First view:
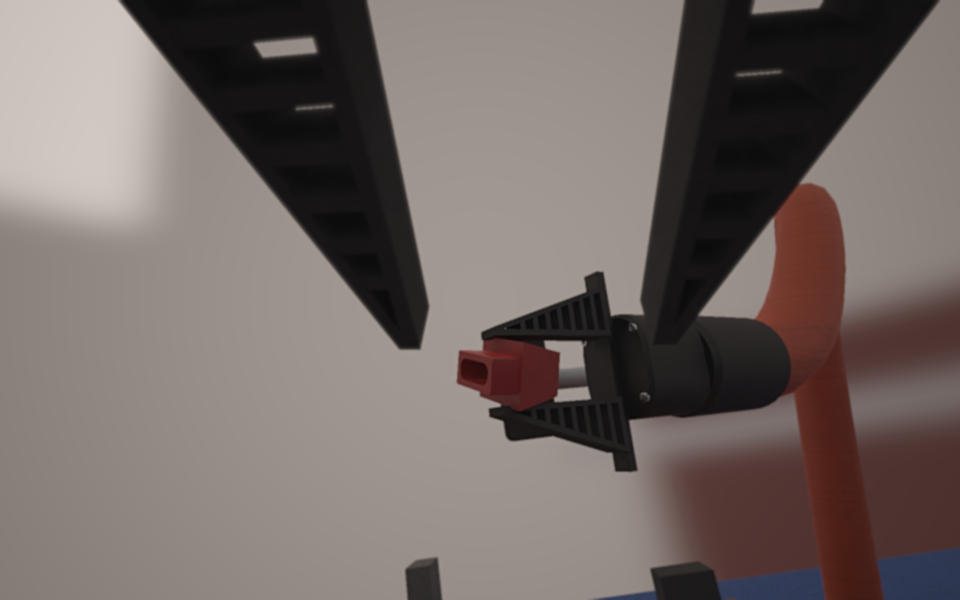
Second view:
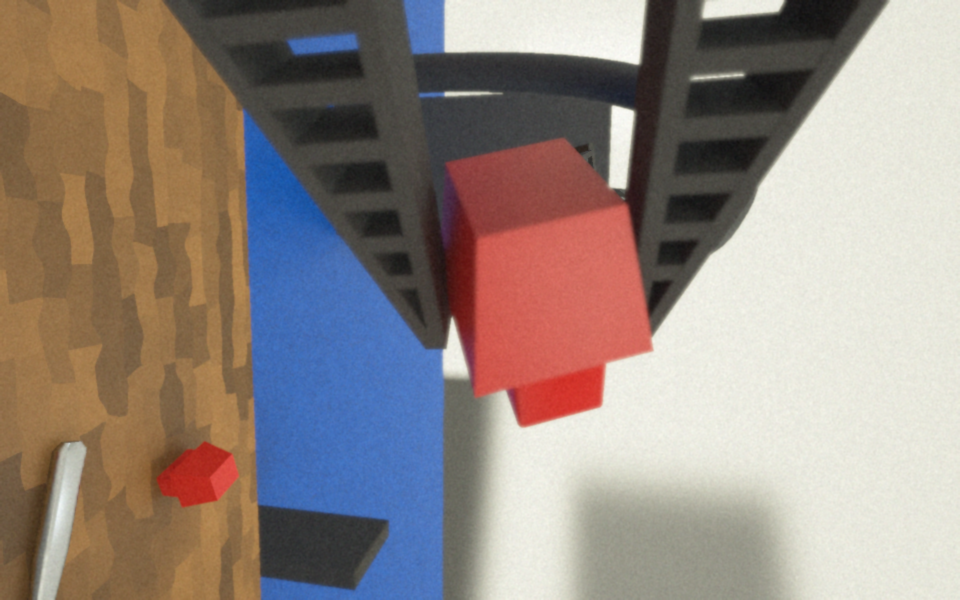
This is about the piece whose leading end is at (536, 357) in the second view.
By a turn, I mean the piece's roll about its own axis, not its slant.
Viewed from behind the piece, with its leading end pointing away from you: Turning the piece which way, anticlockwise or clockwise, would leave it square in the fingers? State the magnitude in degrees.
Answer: clockwise, 17 degrees
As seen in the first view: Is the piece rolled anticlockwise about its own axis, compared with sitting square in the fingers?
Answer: no
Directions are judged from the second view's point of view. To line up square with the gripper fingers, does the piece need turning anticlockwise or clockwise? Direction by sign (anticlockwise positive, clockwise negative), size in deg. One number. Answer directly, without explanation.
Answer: -17
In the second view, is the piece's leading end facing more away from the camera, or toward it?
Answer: away
